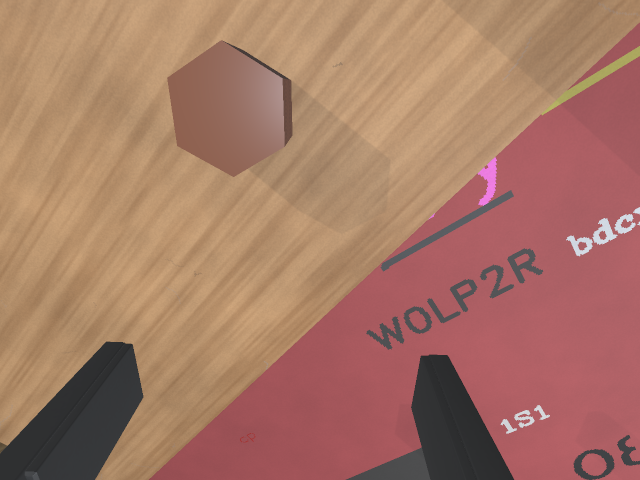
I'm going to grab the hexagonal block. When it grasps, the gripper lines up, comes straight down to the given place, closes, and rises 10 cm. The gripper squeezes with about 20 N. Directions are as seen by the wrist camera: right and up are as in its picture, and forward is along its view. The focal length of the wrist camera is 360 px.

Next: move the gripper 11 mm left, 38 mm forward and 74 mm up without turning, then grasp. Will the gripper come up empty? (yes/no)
no

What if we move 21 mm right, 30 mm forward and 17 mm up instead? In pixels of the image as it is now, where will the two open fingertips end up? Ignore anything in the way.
(239, 293) and (450, 301)

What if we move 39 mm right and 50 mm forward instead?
(293, 326) and (475, 333)

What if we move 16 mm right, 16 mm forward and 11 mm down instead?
(214, 387) and (451, 396)

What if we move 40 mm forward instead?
(191, 332) and (387, 340)
